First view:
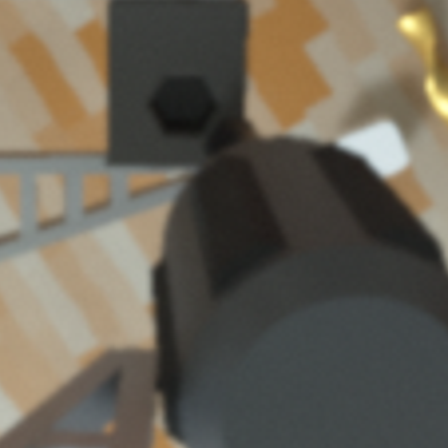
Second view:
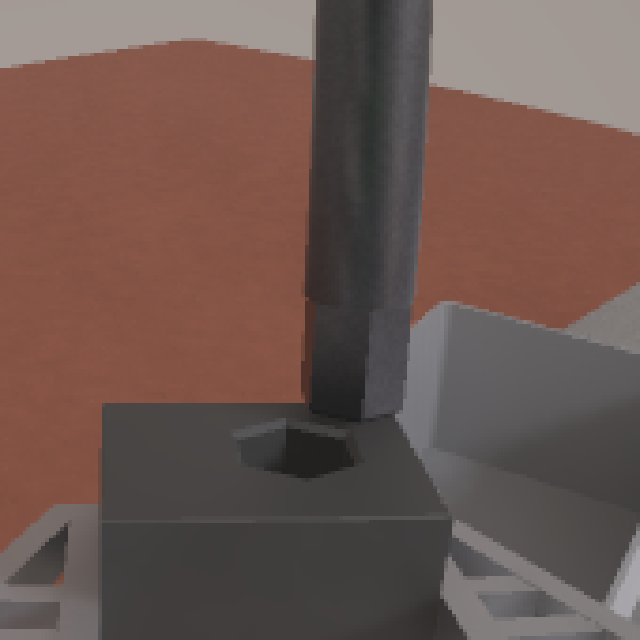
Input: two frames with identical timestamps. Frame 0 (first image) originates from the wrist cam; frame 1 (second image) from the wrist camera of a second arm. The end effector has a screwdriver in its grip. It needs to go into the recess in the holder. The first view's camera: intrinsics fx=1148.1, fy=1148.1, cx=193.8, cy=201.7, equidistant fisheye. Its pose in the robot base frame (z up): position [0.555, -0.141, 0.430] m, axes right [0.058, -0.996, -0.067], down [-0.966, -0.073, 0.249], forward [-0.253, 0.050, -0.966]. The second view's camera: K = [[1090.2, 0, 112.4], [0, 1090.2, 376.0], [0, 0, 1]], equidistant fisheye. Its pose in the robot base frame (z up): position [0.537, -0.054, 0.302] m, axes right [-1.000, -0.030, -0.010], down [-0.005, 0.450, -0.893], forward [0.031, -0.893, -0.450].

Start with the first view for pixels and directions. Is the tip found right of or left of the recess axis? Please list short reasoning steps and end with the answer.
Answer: Tip at (233, 145), recess at (184, 105)
Gap along the axis ≈ 0.3 mm
Pushed straight in, it lands at (233, 144)
Its miss has a component of 48.8 px right
Scale that way ≈ 6.52 px/mm
Offset = 48.8 / 6.52 = 7.5 mm
Final answer: right
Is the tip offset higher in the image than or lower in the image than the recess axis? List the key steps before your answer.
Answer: Tip at (233, 145), recess at (184, 105)
Gap along the axis ≈ 0.3 mm
Pushed straight in, it lands at (233, 144)
Its miss has a component of 39.9 px down in the image
Scale that way ≈ 6.39 px/mm
Offset = 39.9 / 6.39 = 6.2 mm
Final answer: lower
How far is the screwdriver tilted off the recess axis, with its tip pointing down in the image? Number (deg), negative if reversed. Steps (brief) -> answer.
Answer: Tip at (233, 145)
50 mm back along its center line: (276, 244)
If it were straight, that would be at (258, 240)
The difference has a component of 3.8 px down in the image
At about 8.54 px/mm, that's 3.8 / 8.54 = 0.4 mm
Its tail end leans asin(0.4 / 50) = 0° that way
Final answer: 0
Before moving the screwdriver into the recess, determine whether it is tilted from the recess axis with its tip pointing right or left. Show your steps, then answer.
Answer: Tip at (233, 145)
50 mm back along its center line: (276, 244)
If it were straight, that would be at (258, 240)
The difference has a component of 18.6 px right
At about 8.9 px/mm, that's 18.6 / 8.9 = 2.1 mm
Its tail end leans asin(2.1 / 50) = 2° that way, so its tip points left
Final answer: left
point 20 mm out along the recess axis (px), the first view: (186, 131)
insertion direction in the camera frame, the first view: [-0.02, -0.26, 0.96]
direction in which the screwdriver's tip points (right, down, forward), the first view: [-0.06, -0.27, 0.96]
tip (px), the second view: (350, 405)
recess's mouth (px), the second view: (296, 446)
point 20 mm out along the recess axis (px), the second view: (311, 204)
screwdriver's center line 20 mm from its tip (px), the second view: (366, 180)
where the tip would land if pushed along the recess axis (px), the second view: (349, 409)
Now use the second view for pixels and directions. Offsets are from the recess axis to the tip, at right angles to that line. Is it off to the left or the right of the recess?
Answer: right
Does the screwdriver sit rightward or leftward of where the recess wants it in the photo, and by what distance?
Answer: Rightward, 4.3 mm
